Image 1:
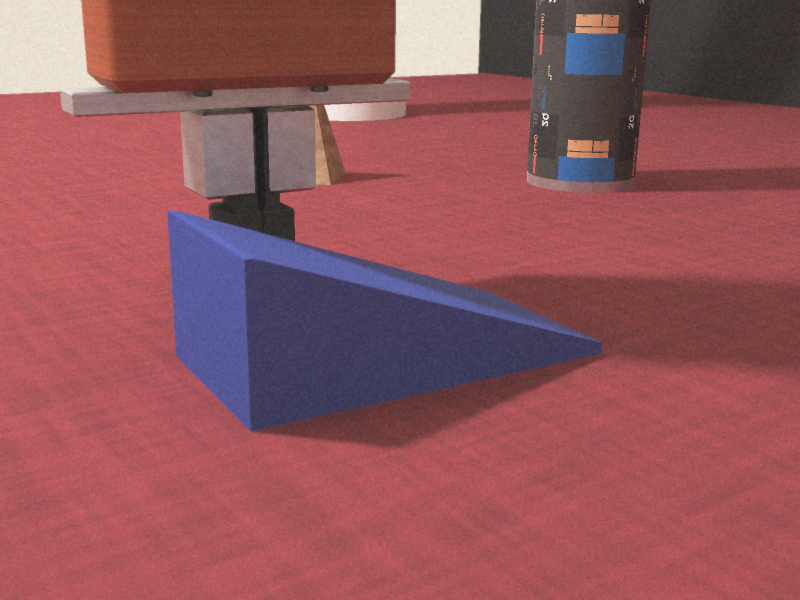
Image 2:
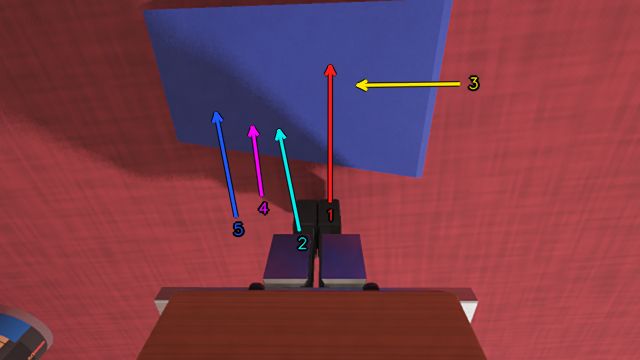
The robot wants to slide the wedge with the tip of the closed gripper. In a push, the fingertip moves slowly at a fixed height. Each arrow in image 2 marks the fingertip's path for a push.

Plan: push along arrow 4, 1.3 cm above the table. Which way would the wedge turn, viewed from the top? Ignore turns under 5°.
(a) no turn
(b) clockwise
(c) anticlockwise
b
